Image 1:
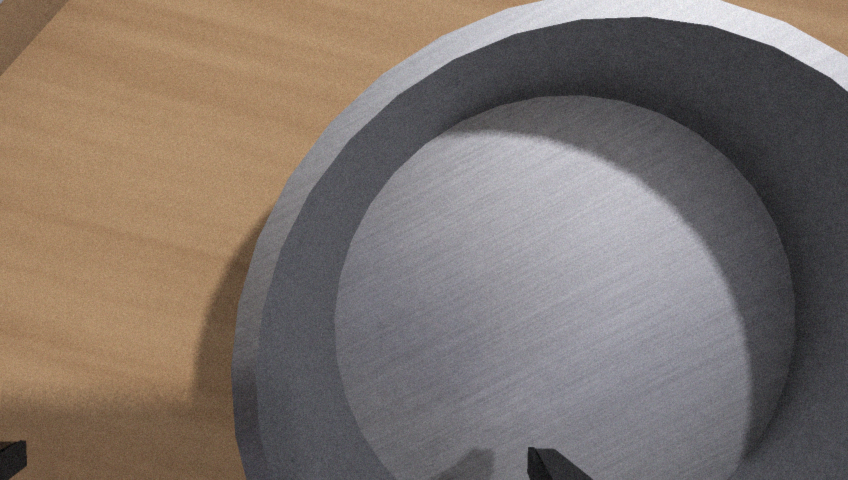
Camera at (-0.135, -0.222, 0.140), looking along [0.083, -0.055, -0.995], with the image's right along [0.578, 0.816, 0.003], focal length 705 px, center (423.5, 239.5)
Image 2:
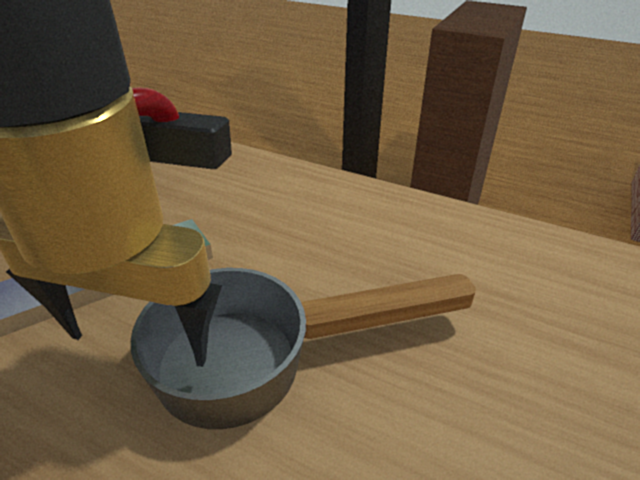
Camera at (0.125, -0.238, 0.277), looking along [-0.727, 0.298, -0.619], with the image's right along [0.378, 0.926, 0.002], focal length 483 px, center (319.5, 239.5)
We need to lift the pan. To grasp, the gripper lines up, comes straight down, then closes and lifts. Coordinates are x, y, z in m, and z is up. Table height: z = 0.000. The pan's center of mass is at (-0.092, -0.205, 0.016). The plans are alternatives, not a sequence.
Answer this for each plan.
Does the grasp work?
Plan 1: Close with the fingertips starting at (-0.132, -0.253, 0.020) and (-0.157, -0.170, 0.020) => No.
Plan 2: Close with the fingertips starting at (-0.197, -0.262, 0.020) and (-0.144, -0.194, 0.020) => No.
